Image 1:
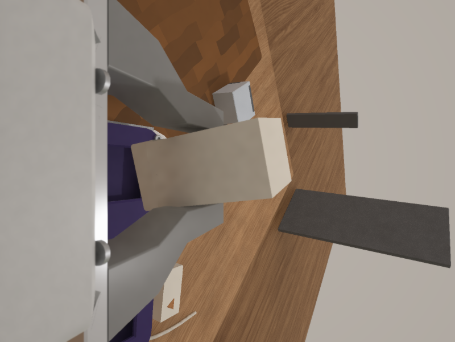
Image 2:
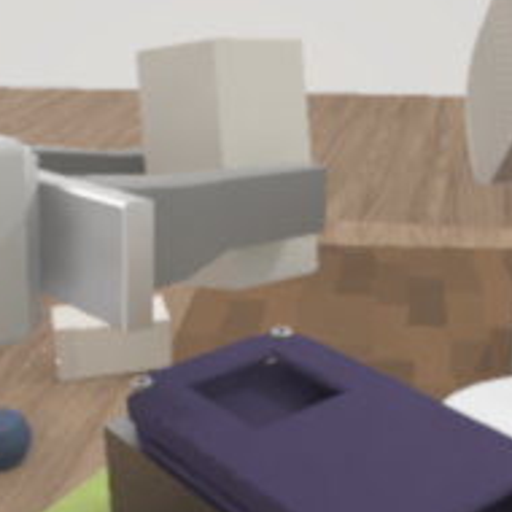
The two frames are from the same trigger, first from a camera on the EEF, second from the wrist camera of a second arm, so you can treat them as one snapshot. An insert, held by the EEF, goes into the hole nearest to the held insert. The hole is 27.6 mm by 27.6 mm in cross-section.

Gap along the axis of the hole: 29 mm
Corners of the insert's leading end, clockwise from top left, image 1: (130, 146), (168, 142), (179, 194), (144, 209)
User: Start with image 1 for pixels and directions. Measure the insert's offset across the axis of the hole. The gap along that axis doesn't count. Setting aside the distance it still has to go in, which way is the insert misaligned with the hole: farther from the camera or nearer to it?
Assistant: Nearer
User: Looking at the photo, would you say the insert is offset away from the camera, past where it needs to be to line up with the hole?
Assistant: No
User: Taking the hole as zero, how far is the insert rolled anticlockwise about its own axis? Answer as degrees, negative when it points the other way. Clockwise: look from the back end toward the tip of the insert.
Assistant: 9
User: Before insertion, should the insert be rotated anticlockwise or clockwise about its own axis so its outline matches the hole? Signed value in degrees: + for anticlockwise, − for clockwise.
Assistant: -9
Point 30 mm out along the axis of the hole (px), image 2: (263, 273)
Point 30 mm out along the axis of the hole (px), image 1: (166, 180)
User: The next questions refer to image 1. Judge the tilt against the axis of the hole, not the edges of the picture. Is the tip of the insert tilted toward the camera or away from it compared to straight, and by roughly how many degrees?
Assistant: Toward the camera, 5°
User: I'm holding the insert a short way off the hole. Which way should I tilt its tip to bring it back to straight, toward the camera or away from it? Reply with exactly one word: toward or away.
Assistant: away
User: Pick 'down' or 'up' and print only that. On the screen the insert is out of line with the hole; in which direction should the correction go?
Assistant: down
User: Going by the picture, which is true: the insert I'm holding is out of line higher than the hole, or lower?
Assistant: higher
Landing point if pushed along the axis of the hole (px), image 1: (115, 167)
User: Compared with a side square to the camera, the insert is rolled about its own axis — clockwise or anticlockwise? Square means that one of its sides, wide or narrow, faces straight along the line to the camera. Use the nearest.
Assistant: Anticlockwise
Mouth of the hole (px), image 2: (265, 386)
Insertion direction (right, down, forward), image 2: [0.03, 0.95, 0.32]
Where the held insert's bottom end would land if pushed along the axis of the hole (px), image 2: (240, 387)
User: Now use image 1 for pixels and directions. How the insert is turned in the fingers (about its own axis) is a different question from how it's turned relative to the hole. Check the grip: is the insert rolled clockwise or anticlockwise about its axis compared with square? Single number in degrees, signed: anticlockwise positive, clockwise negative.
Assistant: 9
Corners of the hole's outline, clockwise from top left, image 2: (187, 383), (273, 351), (345, 389), (257, 427)
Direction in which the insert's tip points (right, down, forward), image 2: [0.08, 0.99, 0.08]
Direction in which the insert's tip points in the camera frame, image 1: [-0.89, 0.14, 0.44]
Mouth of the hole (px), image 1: (123, 174)
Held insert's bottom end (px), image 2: (237, 277)
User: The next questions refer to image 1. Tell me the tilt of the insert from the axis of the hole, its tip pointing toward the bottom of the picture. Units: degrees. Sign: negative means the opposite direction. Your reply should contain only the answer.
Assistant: 13
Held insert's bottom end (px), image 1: (157, 172)
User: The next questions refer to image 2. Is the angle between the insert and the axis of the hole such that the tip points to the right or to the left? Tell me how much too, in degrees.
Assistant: 3° right
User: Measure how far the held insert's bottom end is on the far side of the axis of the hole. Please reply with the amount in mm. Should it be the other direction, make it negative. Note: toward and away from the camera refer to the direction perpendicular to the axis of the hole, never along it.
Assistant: 0
